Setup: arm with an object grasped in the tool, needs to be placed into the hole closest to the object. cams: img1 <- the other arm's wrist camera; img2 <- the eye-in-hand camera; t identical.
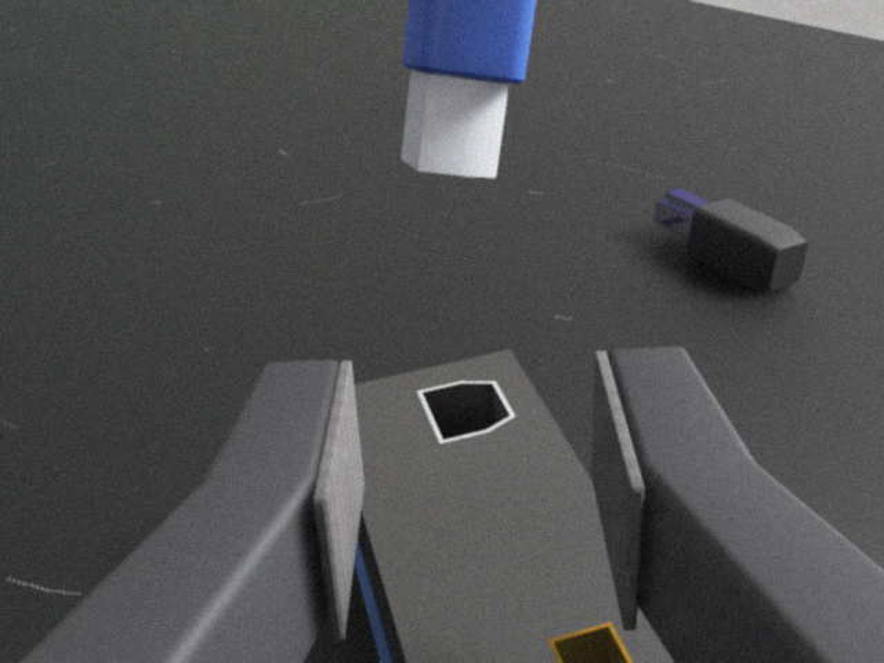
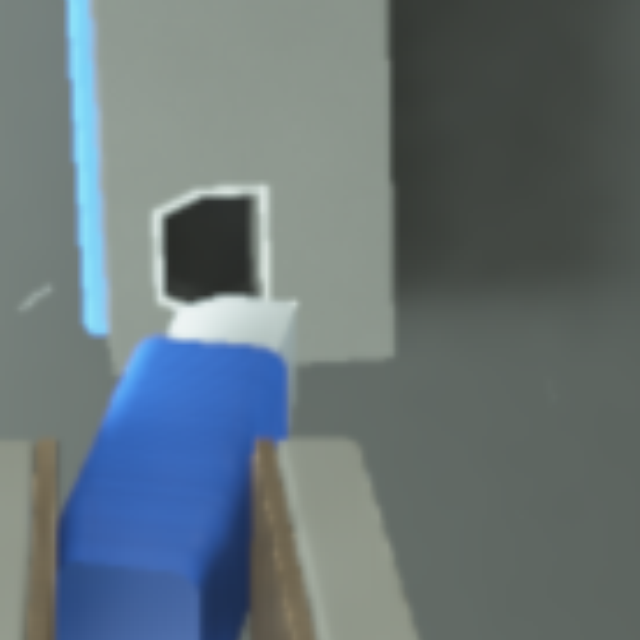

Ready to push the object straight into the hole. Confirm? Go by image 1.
No. Swing the object's rear end 12.9° left and 16.2° towards the camera, pivoting on its tip. Twist it 3.1° counterclockwise, as seen from its rear end. Shift the object 0.6 mm left and 1.6 mm towards the camera. Then guide it straight in.
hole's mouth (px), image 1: [466, 407]
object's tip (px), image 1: [448, 170]
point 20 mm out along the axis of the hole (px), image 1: [455, 296]
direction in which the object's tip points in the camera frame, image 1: [-0.13, 0.96, 0.27]
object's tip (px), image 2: [237, 357]
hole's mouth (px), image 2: [211, 253]
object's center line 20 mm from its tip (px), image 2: [196, 463]
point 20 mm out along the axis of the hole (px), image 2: [228, 296]
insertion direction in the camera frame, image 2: [-0.11, -0.26, 0.96]
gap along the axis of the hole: 38.8 mm
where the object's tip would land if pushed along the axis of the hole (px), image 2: [203, 266]
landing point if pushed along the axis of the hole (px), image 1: [470, 401]
